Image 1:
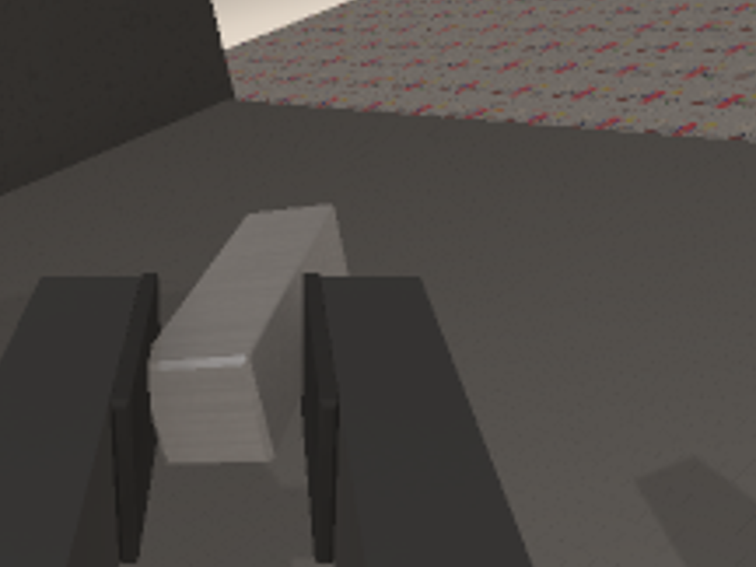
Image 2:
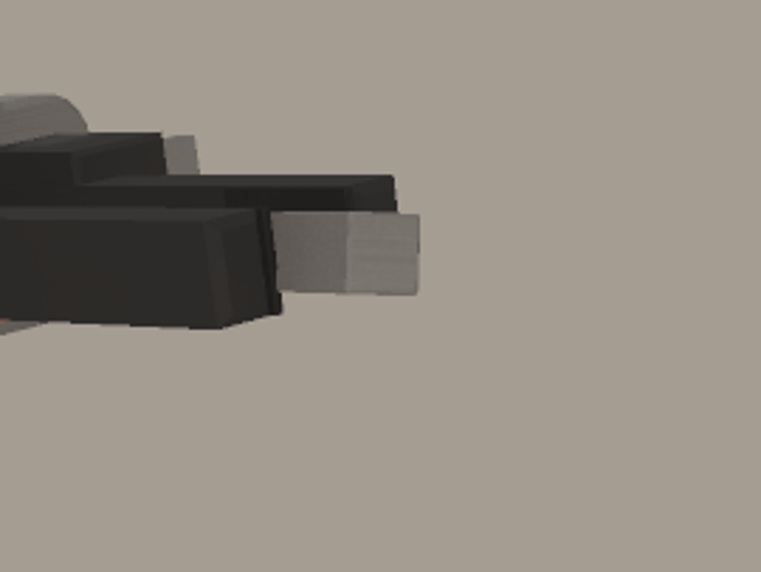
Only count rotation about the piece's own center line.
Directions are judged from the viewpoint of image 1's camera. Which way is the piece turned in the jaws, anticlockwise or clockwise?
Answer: Anticlockwise

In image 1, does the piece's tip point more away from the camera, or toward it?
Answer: Away
